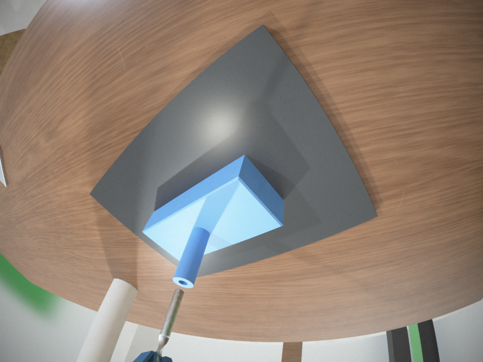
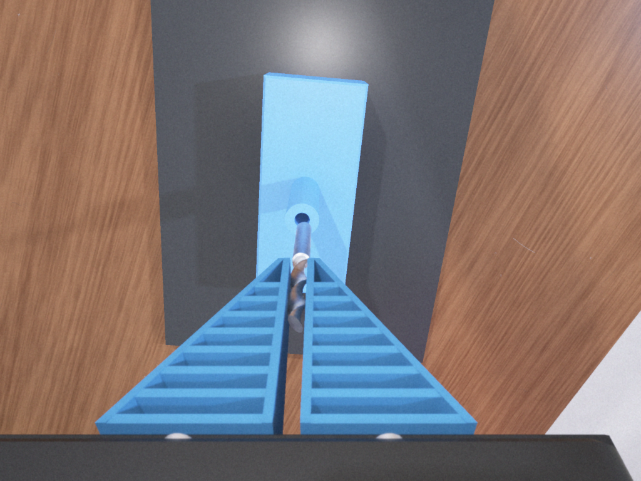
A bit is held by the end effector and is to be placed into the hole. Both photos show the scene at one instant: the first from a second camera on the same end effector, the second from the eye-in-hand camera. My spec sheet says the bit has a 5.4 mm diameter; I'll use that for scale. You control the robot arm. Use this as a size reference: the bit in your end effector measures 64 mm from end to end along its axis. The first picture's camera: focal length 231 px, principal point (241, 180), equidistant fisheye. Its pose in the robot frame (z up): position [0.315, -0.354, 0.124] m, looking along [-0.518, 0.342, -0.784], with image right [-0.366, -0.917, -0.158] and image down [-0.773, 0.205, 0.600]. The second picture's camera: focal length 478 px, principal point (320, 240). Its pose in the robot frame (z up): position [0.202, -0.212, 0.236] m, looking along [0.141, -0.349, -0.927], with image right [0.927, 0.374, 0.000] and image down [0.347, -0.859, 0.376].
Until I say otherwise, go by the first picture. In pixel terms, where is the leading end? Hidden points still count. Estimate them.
(179, 290)
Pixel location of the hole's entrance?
(183, 282)
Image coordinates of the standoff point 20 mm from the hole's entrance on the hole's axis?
(172, 313)
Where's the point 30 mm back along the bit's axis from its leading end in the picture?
(163, 338)
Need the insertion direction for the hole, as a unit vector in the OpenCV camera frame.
[0.16, -0.60, 0.78]
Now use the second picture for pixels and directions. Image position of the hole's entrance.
(302, 219)
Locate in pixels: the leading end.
(304, 228)
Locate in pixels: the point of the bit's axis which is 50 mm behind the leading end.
(297, 295)
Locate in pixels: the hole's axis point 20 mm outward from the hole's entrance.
(299, 240)
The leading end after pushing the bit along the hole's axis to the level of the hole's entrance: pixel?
(304, 223)
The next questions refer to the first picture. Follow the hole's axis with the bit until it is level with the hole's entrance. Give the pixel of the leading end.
(182, 281)
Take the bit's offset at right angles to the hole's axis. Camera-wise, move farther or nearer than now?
Farther
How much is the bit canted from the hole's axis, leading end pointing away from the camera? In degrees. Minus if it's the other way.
0
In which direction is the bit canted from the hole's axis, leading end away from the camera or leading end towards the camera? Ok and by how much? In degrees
0°
